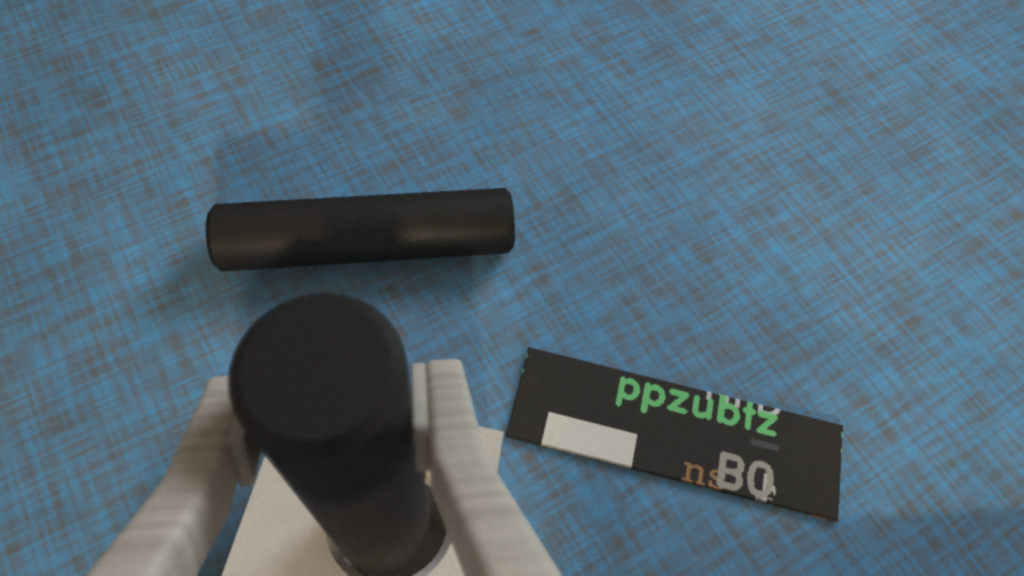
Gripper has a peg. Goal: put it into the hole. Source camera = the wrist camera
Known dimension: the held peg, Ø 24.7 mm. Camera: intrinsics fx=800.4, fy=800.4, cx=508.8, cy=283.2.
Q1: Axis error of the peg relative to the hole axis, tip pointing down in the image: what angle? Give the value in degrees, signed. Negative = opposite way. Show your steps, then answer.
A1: Tip at (382, 522)
50 mm back along its center line: (362, 474)
If it were straight, that would be at (362, 473)
The difference has a component of 0.8 px down in the image
At about 4.92 px/mm, that's 0.8 / 4.92 = 0.2 mm
Its back end leans asin(0.2 / 50) = 0° that way
Answer: 0
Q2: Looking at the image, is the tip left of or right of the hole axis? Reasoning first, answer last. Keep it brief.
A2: Tip at (382, 522), hole at (390, 519)
Gap along the axis ≈ 0.2 mm
Pushed straight in, it lands at (382, 523)
Its miss has a component of 7.7 px left
Scale that way ≈ 3.89 px/mm
Offset = 7.7 / 3.89 = 2.0 mm
Answer: Left
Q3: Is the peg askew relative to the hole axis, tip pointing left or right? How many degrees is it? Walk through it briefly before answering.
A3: Tip at (382, 522)
50 mm back along its center line: (362, 474)
If it were straight, that would be at (362, 473)
The difference has a component of 0.1 px right
At about 4.96 px/mm, that's 0.1 / 4.96 = 0.0 mm
Its back end leans asin(0.0 / 50) = 0° that way
Answer: 0°
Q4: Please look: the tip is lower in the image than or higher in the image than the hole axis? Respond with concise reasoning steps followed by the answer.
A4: Tip at (382, 522), hole at (390, 519)
Gap along the axis ≈ 0.2 mm
Pushed straight in, it lands at (382, 523)
Its miss has a component of 3.4 px down in the image
Scale that way ≈ 3.96 px/mm
Offset = 3.4 / 3.96 = 0.9 mm
Answer: Lower
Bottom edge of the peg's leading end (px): (379, 564)
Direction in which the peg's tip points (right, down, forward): [-0.06, 0.46, 0.89]
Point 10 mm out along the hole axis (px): (387, 511)
